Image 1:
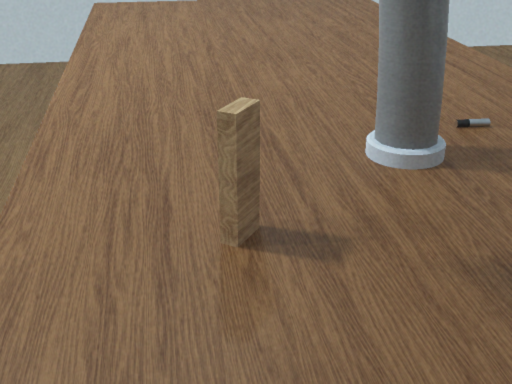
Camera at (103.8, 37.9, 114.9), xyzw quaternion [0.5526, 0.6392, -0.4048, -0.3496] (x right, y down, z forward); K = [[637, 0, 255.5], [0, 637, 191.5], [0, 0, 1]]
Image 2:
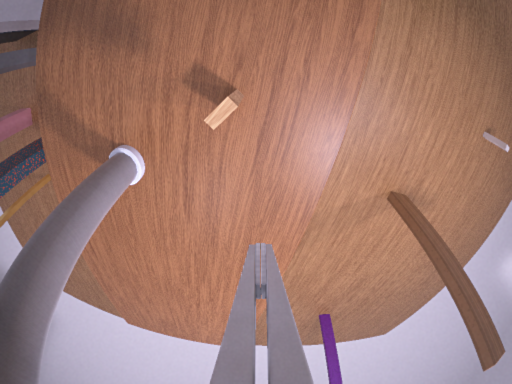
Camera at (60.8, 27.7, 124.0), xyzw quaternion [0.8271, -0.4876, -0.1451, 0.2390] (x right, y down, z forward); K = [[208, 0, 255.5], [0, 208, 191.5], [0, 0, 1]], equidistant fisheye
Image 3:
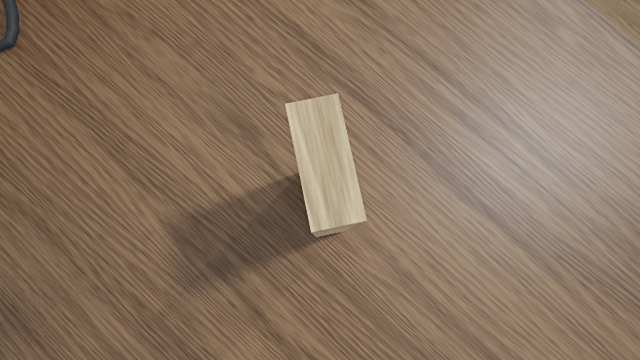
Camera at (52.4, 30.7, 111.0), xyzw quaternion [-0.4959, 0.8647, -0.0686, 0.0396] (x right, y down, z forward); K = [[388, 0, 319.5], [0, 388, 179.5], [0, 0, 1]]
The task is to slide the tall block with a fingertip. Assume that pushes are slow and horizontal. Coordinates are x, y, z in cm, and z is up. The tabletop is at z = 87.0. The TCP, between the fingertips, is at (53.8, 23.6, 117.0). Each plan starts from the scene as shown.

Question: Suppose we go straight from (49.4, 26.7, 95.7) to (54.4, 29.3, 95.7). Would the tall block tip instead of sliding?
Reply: Yes

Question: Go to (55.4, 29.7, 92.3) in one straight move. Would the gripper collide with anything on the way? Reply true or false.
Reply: true

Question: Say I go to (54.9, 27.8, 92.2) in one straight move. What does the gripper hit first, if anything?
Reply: The tall block
